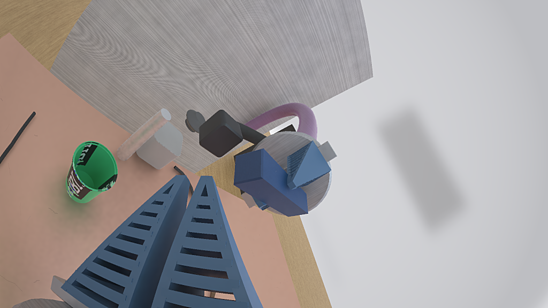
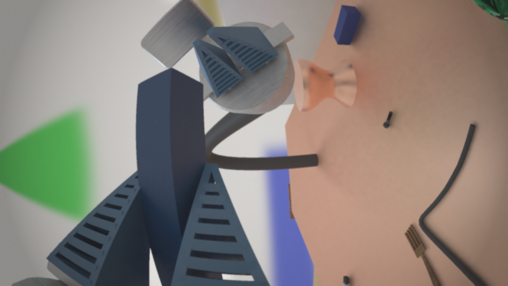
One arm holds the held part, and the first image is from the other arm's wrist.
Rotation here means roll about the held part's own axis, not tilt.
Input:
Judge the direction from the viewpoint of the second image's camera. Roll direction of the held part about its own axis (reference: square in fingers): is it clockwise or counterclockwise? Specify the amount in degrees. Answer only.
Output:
Counterclockwise, 18°
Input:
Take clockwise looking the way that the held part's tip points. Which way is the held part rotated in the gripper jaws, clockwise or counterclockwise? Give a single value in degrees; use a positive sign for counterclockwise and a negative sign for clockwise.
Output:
18
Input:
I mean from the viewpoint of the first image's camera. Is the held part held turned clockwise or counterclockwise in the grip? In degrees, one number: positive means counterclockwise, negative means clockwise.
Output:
-18
